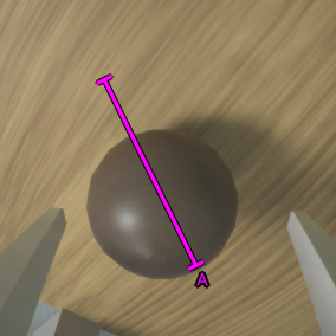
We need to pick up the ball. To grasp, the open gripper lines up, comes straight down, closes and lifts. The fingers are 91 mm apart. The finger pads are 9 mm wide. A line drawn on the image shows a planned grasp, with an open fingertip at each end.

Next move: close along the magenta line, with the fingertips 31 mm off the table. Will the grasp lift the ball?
Yes.
